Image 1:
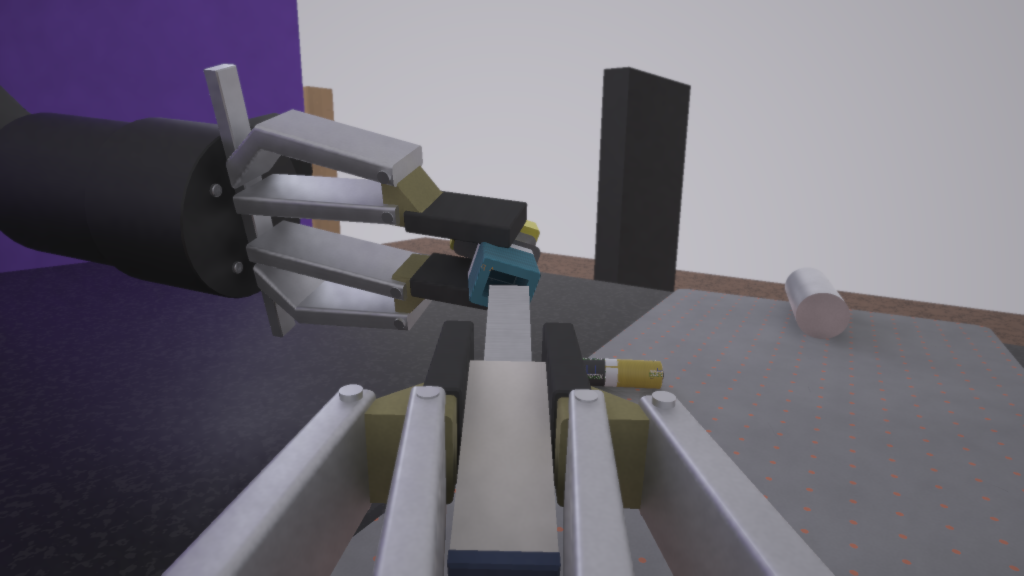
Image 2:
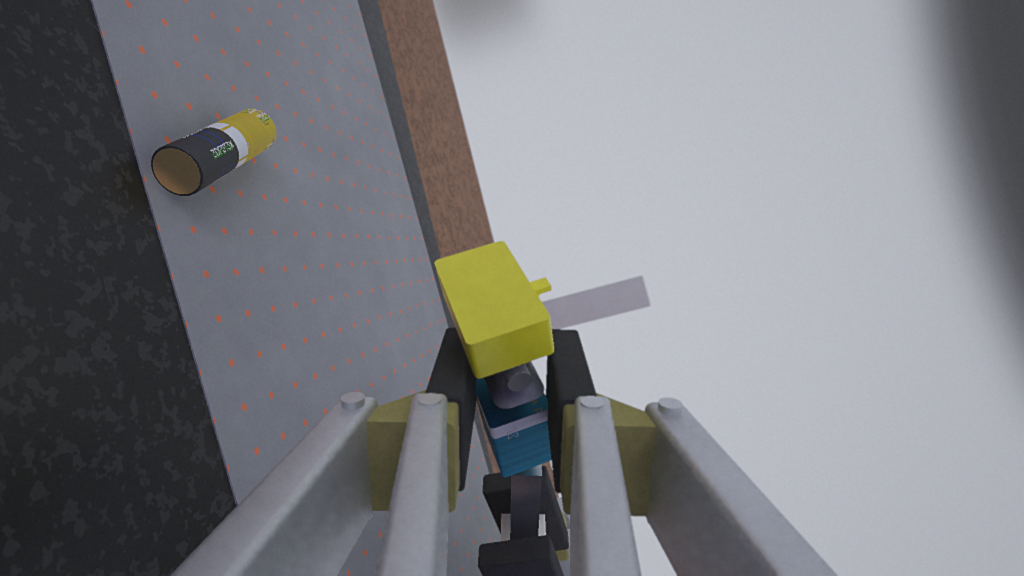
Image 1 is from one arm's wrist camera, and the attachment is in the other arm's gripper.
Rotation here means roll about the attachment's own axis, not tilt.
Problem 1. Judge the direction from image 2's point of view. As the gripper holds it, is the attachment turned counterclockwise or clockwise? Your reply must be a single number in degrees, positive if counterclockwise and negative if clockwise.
19
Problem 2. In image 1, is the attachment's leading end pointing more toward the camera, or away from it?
toward
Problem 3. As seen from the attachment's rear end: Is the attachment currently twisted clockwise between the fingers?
no
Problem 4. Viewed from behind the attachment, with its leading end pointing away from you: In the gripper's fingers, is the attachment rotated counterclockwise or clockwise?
counterclockwise
